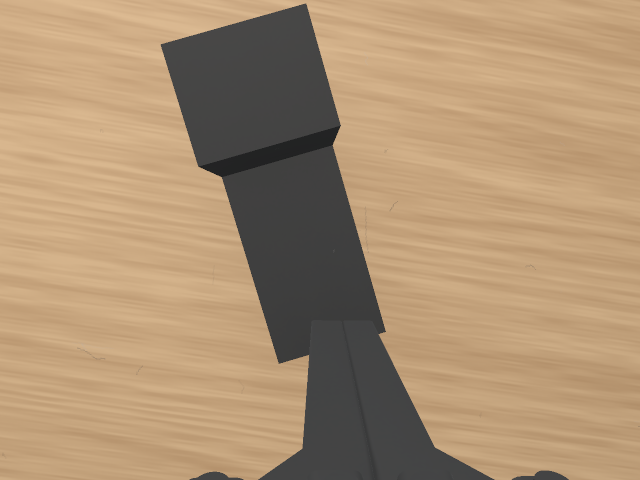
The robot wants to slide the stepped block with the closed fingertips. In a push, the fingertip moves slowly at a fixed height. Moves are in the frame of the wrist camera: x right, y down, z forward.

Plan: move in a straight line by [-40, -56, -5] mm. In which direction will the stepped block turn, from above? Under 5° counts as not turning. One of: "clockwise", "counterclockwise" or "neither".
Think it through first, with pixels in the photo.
The push goes from [340, 359] to [176, 136].
In the photo, it goes mostly up.
The center of mass is at [283, 180]. Projected to the push's height, it's at [280, 176].
The push's line passes left of the center of mass.
Pushing up, left of the center of mass, turns it clockwise.
Answer: clockwise

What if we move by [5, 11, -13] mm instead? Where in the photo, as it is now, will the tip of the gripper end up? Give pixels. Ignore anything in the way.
[365, 426]
